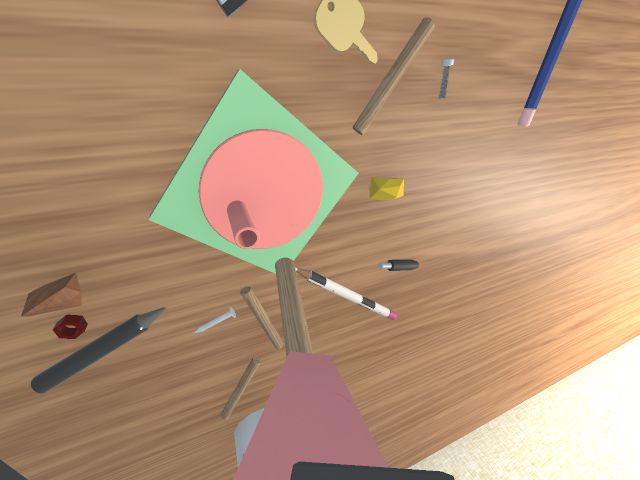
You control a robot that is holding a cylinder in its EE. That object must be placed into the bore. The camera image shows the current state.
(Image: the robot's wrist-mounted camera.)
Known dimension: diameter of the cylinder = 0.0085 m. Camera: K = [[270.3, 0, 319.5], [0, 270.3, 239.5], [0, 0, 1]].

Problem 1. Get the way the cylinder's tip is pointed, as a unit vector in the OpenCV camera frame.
[-0.21, -0.60, 0.77]
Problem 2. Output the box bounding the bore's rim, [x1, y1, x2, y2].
[237, 230, 257, 246]
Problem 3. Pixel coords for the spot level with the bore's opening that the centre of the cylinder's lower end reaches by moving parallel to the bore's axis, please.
(272, 240)
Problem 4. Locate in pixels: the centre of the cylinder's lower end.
(284, 264)
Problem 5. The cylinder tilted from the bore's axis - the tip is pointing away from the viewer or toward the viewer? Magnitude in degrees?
5° toward
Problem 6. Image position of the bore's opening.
(247, 238)
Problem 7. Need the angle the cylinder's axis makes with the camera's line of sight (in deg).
42
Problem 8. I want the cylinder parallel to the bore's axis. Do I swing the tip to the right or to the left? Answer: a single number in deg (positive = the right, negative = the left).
-11
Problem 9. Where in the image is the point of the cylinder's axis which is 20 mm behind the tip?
(290, 298)
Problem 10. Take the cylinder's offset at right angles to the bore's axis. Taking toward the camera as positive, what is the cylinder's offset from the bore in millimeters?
-6 mm
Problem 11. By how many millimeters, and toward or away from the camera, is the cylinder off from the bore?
6 mm away from the camera.
